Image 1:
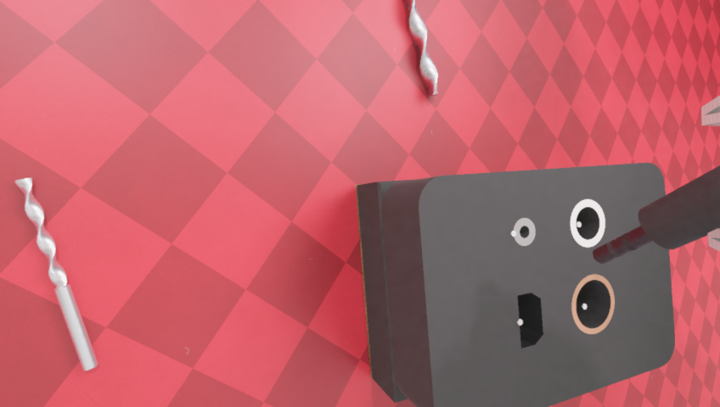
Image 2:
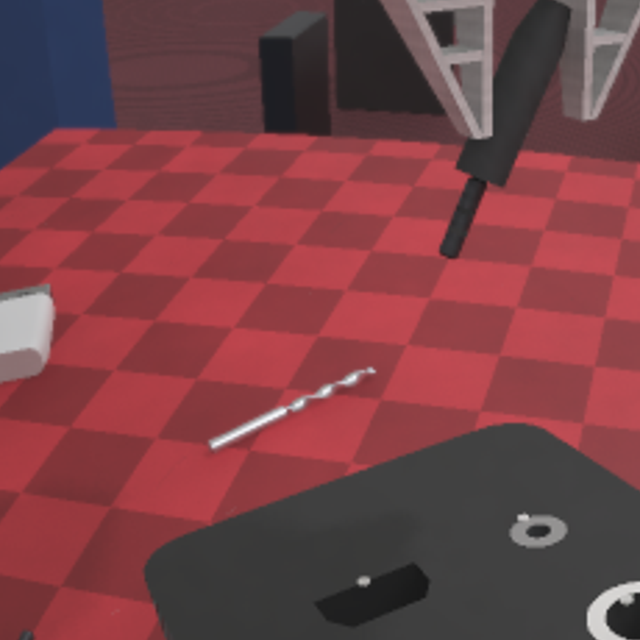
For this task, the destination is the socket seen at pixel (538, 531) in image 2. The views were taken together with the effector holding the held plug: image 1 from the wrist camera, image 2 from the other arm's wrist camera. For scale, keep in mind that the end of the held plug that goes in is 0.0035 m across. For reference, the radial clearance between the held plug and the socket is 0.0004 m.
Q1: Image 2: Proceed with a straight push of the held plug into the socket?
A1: Not yet. Tilt the held plug's back end 27° left and 12° closer to the camera, pivoting on its leading end. Move the held plug 1.0 cm right and 1.9 cm closer to the camera. Then guide it straight in.
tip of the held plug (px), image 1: (597, 257)
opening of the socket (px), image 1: (524, 231)
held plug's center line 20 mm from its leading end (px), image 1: (691, 212)
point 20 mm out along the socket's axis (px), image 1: (576, 235)
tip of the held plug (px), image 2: (447, 257)
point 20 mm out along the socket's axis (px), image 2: (528, 424)
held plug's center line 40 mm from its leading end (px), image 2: (541, 34)
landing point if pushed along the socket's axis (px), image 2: (473, 482)
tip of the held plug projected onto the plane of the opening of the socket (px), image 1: (472, 241)
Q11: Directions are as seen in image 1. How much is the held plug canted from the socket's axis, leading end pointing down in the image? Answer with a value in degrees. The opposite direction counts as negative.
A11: 30
